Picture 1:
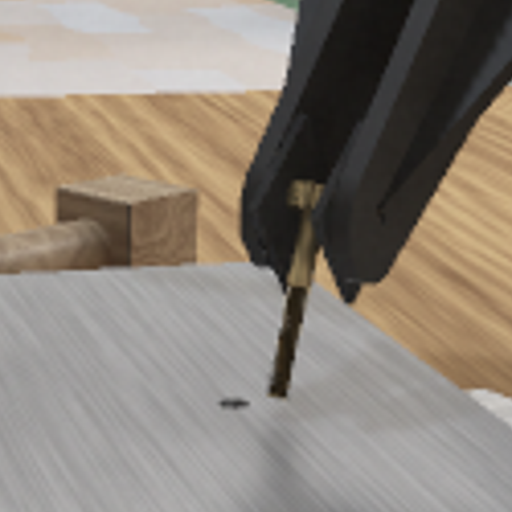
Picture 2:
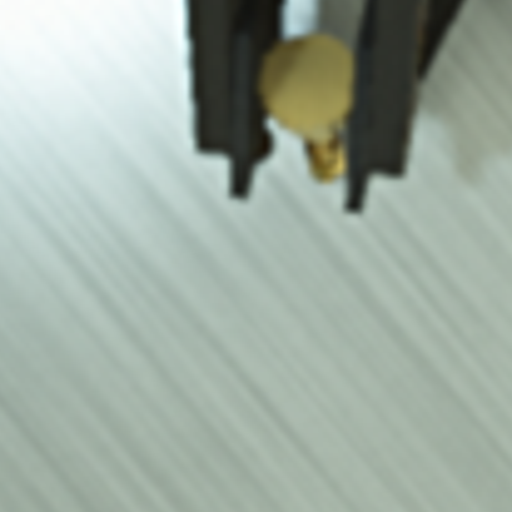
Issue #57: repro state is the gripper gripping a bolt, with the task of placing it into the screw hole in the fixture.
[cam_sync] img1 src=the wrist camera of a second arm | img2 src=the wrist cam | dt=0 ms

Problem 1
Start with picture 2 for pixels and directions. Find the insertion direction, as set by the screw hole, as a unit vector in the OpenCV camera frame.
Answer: [-0.04, -0.03, 1.00]
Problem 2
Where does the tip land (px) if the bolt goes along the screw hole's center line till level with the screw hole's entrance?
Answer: [328, 163]
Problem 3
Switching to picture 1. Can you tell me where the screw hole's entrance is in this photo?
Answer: [234, 403]
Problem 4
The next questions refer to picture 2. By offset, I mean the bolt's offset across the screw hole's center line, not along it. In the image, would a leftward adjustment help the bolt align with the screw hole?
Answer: Yes
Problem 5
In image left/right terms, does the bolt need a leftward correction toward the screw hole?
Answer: Yes
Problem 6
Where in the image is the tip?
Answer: [325, 167]
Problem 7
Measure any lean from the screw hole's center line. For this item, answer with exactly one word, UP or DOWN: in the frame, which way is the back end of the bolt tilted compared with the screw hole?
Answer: UP
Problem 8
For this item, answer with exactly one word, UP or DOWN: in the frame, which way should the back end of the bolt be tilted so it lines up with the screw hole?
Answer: DOWN
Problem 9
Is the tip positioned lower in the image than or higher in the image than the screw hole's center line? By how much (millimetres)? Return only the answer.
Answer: 1.8 mm lower
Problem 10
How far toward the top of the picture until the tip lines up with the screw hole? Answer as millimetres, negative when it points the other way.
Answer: 1.8
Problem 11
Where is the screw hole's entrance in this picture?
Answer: [253, 143]
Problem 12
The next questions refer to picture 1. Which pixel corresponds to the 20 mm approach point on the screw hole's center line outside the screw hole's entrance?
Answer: [237, 243]
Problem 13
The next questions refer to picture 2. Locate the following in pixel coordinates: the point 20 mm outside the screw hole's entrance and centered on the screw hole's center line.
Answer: [216, 175]
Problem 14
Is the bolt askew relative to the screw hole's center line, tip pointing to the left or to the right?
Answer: left
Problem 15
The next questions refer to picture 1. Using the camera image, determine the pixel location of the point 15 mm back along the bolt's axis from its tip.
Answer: [301, 275]
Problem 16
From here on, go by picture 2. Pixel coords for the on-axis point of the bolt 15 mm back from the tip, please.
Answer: [317, 119]
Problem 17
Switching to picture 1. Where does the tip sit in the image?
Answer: [276, 398]
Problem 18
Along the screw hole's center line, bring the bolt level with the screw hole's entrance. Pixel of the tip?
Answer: [276, 414]
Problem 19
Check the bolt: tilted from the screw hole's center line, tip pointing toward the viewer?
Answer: yes
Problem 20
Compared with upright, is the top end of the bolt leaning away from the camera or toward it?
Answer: away
